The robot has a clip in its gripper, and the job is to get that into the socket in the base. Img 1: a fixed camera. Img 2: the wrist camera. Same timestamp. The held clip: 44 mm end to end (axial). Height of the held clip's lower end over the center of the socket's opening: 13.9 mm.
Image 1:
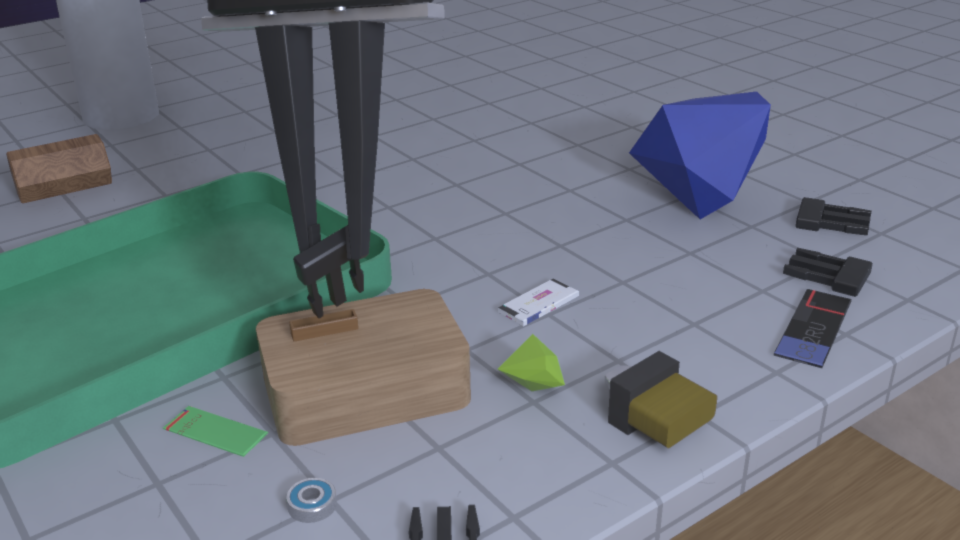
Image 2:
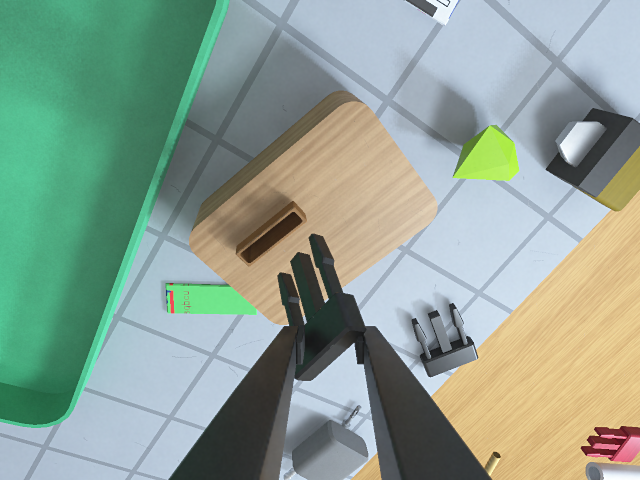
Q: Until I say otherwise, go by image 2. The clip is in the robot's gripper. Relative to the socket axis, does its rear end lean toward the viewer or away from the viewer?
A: away
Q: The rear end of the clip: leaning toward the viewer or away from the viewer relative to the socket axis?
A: away
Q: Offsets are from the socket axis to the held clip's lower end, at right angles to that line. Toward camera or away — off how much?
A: 2.6 mm away from the camera.
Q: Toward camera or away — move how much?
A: 2.6 mm toward the camera.
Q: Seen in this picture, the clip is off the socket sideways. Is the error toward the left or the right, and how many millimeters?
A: Toward the right, 10.9 mm
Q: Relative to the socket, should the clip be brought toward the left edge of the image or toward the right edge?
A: It should be brought toward the left edge.
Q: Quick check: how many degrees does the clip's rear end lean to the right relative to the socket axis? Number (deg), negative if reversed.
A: 8
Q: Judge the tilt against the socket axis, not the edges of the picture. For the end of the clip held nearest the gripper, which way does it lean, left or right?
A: right
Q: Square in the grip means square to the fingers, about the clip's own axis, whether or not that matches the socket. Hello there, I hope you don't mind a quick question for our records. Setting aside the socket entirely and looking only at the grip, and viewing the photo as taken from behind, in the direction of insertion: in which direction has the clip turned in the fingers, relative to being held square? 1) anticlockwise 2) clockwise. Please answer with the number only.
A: 2
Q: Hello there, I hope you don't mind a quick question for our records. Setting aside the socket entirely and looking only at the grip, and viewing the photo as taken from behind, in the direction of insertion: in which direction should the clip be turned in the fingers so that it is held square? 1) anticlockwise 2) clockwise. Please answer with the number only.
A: 1
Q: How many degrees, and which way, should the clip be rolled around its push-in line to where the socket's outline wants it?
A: 21° clockwise.
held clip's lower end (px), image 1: [338, 300]
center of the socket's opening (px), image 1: [323, 318]
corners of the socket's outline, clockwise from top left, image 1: [291, 321], [352, 309], [354, 316], [293, 327]
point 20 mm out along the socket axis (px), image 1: [319, 284]
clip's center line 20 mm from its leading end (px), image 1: [333, 276]
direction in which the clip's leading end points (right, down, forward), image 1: [0.00, 0.60, 0.80]
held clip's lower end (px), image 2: [299, 257]
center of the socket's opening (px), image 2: [270, 238]
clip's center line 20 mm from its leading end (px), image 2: [311, 297]
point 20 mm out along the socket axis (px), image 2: [271, 261]
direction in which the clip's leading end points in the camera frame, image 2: [-0.25, -0.72, 0.65]
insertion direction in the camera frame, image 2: [-0.11, -0.45, 0.89]
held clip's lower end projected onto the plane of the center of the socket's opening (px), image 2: [297, 241]
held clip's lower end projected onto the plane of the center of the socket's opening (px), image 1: [341, 324]
